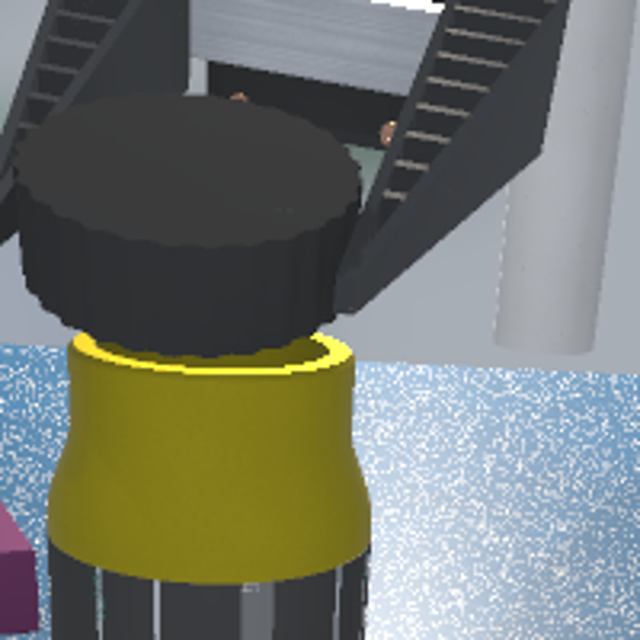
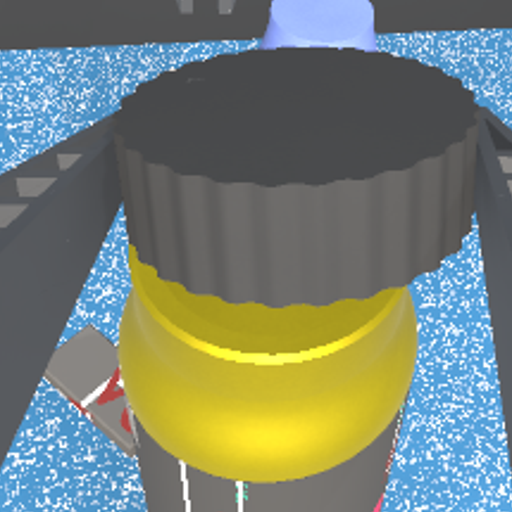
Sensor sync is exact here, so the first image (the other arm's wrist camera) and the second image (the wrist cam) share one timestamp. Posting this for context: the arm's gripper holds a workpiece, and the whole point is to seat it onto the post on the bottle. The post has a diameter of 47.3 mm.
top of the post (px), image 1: (213, 344)
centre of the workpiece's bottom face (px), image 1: (190, 269)
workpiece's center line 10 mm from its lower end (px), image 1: (190, 211)
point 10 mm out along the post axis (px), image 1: (213, 281)
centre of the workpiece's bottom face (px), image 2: (303, 206)
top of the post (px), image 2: (274, 236)
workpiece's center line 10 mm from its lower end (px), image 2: (301, 149)
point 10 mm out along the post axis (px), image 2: (275, 197)
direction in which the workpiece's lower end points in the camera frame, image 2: [-0.01, 0.91, 0.41]
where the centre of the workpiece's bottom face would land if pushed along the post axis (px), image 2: (301, 251)
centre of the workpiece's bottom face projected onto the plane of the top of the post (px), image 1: (190, 339)

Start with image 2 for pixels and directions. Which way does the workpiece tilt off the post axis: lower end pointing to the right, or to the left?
right

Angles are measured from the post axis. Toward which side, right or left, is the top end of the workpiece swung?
left

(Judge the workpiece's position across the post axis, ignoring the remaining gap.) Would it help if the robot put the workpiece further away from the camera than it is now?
Yes

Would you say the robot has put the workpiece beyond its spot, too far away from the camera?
No

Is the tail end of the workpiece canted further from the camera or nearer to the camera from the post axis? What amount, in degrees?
20° further

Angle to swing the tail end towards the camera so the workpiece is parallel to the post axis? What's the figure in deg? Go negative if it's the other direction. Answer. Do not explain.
20

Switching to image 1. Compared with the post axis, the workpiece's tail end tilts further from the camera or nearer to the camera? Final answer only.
nearer
